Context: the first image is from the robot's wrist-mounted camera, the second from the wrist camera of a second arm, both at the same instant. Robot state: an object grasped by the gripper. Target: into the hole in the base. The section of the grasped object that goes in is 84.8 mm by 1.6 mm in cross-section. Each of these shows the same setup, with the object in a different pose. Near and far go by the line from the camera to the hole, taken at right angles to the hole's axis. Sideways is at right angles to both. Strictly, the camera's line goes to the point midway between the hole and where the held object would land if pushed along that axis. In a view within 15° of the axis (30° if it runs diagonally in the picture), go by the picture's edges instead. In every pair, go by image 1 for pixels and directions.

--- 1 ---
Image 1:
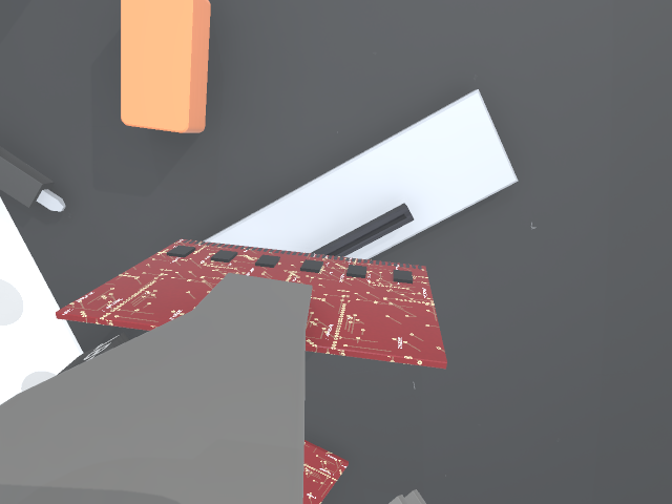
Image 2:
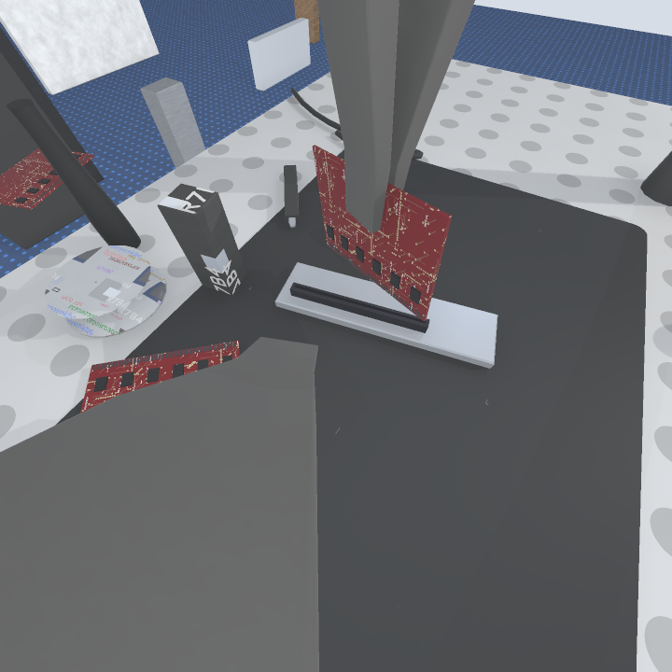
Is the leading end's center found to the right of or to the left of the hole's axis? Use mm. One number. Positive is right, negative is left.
-3
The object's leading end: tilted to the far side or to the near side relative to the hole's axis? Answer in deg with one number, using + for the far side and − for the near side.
-4
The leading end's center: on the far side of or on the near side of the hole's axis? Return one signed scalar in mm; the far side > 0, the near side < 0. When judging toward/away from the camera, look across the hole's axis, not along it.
-9
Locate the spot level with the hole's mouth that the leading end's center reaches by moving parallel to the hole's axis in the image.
x=303, y=243

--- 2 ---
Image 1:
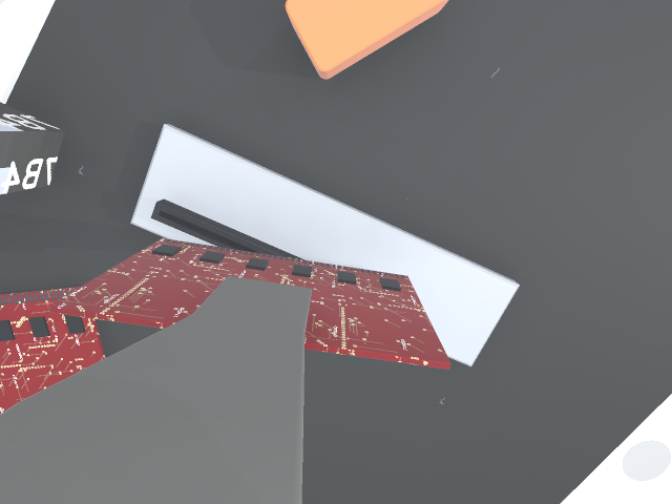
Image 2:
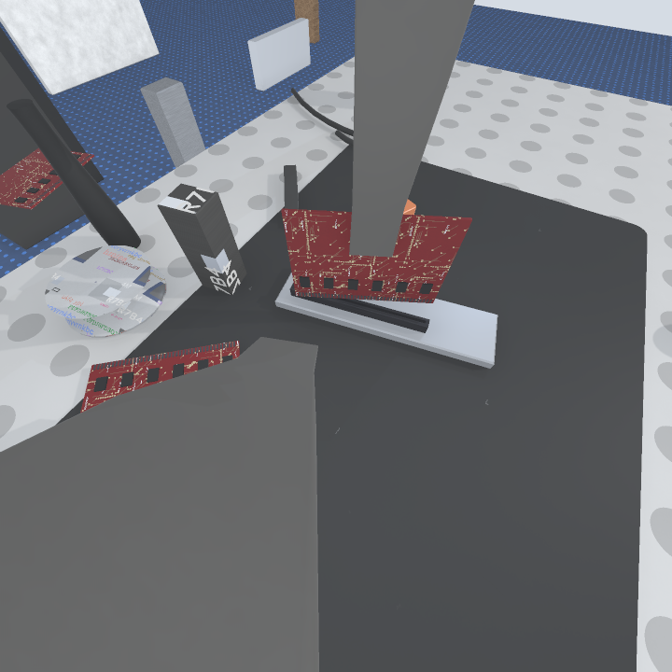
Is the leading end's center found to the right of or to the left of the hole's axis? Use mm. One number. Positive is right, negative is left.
+3
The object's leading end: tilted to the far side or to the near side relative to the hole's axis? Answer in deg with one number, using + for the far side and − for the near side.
0
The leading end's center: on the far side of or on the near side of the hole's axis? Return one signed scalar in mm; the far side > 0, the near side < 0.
-3
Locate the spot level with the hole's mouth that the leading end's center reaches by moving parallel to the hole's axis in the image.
x=287, y=257

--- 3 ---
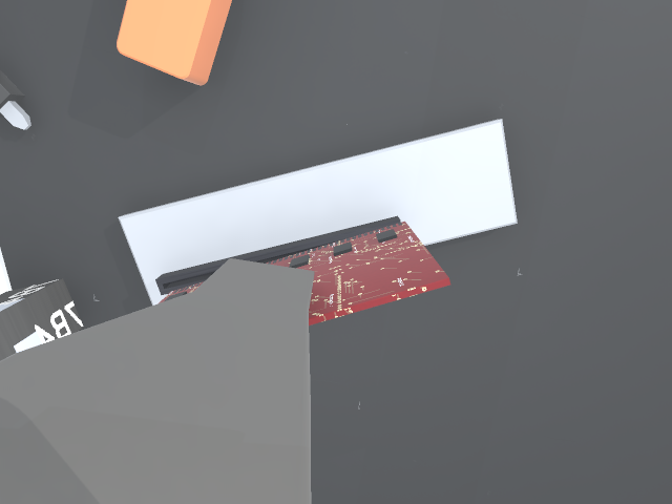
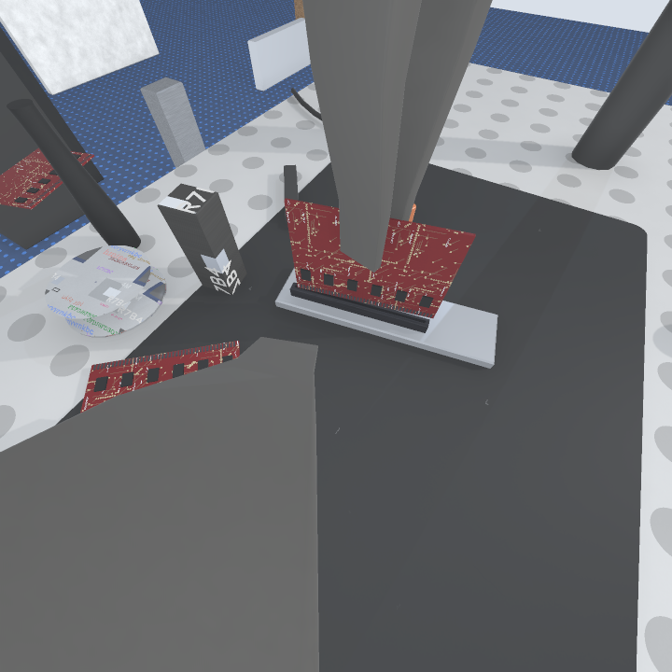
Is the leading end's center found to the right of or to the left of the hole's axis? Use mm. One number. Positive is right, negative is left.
+3
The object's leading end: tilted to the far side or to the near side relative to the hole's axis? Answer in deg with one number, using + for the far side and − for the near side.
0
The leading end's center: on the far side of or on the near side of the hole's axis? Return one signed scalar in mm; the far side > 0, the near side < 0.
-2
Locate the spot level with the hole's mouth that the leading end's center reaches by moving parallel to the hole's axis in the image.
x=287, y=256

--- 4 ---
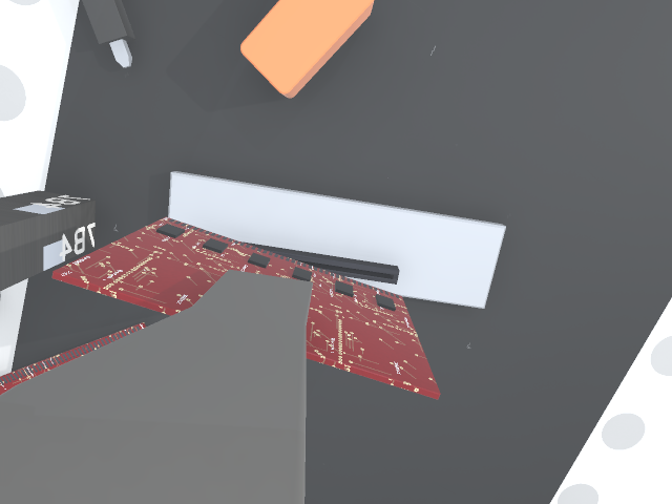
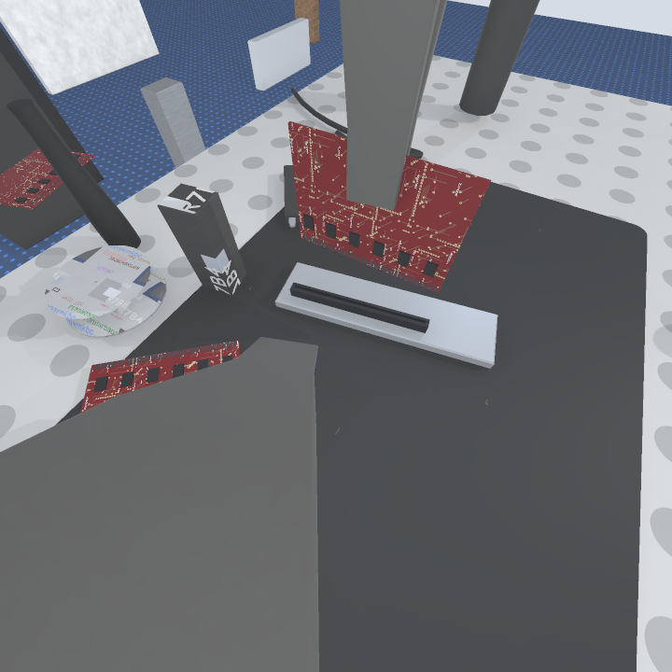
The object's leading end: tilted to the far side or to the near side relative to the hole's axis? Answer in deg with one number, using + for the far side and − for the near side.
0
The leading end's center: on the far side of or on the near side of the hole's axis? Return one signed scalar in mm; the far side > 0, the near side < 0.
-8
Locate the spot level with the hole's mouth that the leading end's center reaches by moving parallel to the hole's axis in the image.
x=293, y=241
